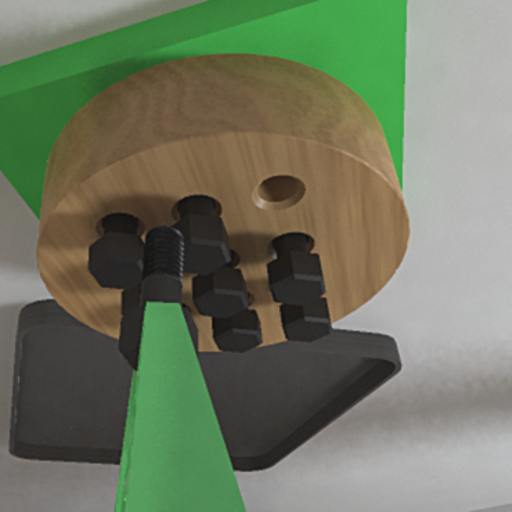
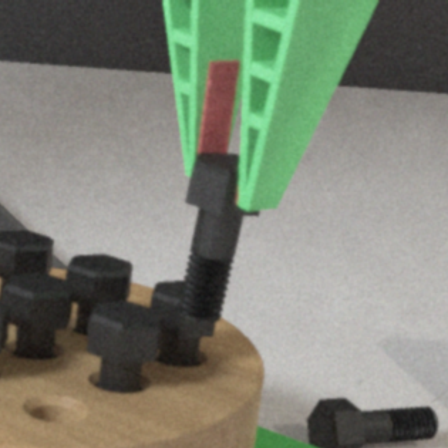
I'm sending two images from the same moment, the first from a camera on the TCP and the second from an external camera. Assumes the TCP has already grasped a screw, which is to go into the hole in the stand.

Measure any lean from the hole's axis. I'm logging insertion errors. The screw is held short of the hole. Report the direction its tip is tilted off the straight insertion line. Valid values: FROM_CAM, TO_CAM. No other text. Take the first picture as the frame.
FROM_CAM
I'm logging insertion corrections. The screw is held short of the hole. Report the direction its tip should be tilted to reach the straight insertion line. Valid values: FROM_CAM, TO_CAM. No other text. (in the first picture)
TO_CAM
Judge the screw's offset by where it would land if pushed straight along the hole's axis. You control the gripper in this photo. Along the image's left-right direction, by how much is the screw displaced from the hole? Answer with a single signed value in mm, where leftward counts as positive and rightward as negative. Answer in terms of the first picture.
+25 mm
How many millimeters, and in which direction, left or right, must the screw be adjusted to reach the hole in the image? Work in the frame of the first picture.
25 mm, right
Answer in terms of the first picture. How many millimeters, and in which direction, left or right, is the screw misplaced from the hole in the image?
25 mm, left
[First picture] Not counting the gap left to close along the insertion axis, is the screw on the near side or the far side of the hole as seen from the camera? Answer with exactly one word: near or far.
near
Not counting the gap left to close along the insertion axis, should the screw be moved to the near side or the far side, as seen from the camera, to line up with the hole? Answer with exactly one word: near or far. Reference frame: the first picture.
far
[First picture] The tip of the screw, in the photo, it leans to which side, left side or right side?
right
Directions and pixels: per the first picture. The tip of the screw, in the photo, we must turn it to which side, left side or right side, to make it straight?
left
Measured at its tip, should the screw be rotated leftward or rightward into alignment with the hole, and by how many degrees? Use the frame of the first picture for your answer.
Leftward, 3°
